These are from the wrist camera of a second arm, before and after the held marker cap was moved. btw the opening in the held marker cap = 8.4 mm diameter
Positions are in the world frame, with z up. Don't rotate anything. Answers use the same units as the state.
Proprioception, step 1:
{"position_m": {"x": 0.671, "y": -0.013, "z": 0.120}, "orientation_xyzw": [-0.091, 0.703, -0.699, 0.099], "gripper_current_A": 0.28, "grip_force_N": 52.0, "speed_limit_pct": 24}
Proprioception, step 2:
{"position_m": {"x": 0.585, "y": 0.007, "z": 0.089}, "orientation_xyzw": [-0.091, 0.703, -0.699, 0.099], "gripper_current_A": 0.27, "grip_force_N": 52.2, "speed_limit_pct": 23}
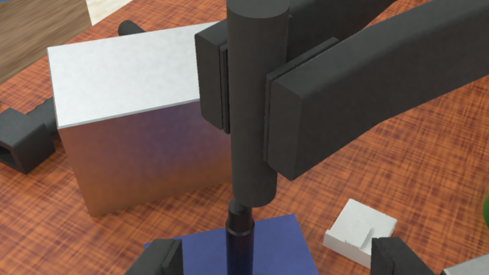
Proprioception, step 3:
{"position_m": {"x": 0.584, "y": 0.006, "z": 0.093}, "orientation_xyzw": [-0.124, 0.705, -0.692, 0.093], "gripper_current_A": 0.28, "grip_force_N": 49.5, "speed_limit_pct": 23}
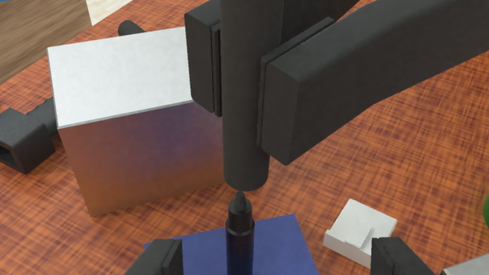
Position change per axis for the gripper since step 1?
{"x": -0.087, "y": 0.019, "z": -0.027}

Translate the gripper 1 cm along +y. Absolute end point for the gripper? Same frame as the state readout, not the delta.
{"x": 0.584, "y": 0.016, "z": 0.093}
